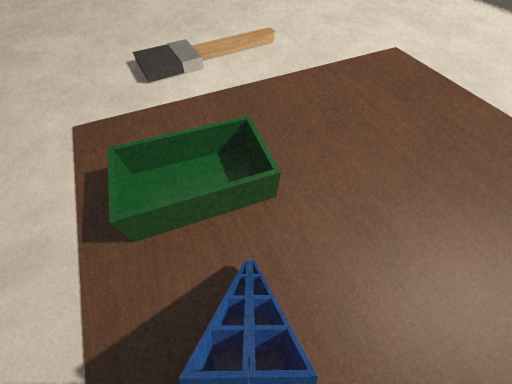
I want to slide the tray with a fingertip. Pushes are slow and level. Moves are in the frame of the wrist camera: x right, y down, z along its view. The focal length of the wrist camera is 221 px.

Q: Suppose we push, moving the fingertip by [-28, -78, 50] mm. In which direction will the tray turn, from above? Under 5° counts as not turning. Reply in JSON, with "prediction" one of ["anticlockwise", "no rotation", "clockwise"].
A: {"prediction": "anticlockwise"}
